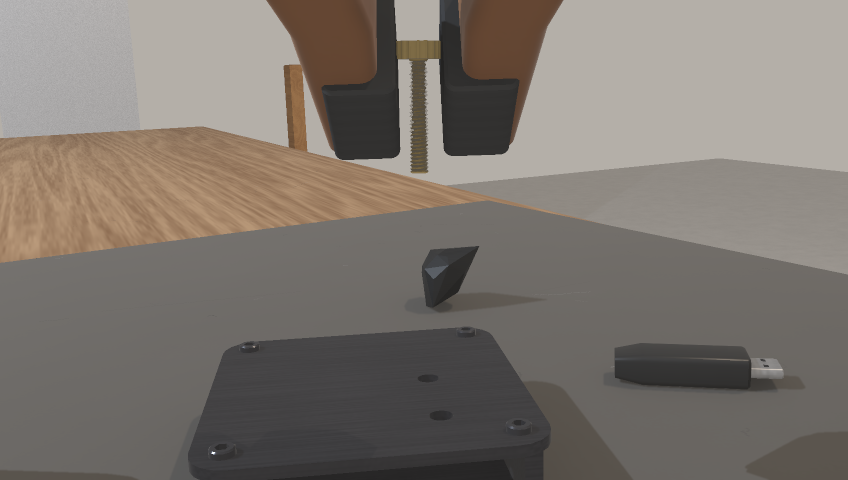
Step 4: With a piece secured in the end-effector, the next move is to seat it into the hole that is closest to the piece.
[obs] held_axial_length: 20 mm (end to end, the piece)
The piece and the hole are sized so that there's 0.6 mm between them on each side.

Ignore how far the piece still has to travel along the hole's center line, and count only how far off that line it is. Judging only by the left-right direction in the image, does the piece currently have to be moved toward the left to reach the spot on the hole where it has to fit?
No
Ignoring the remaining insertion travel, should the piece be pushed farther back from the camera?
Yes.
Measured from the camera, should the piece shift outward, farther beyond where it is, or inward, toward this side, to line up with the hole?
Outward
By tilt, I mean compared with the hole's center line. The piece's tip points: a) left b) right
a
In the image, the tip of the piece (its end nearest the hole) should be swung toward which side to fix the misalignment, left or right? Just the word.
right
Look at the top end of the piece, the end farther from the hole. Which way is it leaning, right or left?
Right
